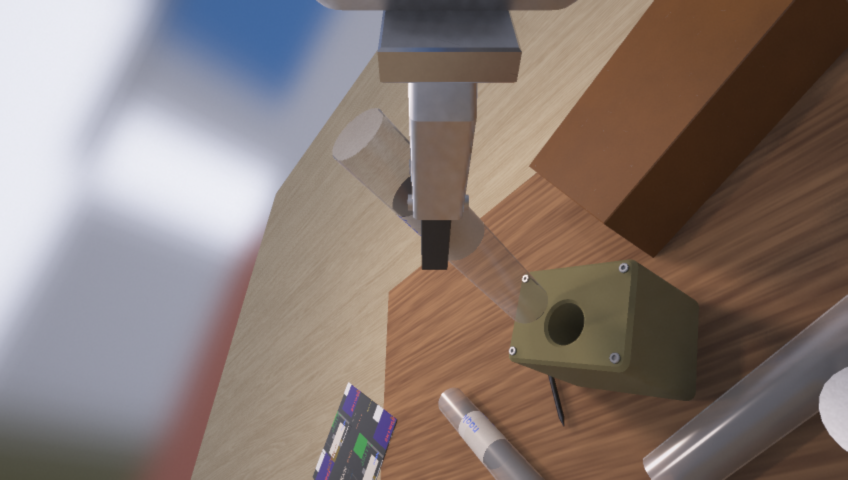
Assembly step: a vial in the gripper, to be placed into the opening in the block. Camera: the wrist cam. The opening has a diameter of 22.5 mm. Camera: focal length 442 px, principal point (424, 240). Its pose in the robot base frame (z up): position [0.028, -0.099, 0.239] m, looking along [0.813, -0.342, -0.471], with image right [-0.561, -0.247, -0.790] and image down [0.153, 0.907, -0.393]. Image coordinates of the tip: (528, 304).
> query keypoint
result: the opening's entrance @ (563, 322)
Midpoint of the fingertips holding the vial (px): (433, 229)
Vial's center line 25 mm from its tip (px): (505, 281)
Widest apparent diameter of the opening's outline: 44 px
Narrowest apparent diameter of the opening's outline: 35 px
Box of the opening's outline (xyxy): [546, 302, 582, 344]
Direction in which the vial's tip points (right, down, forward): [0.58, 0.52, 0.62]
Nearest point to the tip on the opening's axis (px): (538, 310)
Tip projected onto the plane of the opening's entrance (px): (553, 315)
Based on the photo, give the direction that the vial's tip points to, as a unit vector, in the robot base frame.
[0.26, 0.12, -0.96]
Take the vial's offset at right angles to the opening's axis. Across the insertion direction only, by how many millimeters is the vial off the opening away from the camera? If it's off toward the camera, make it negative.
+8 mm
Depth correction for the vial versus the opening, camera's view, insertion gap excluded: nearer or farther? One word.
nearer
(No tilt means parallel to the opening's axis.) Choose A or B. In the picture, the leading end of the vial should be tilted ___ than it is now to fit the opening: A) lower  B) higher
B
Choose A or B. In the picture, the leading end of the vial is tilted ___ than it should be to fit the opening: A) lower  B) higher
A
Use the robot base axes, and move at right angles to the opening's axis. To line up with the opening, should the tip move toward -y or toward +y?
+y
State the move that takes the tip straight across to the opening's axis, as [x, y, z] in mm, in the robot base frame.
[-7.5, 3.8, 0.0]
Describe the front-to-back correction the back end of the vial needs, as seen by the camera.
Leaning away from the camera
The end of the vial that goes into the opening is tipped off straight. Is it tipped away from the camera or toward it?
away
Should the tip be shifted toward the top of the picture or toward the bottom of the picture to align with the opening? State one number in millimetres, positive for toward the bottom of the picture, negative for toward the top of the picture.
+1
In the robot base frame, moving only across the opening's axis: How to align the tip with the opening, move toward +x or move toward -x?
-x
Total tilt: 17 degrees
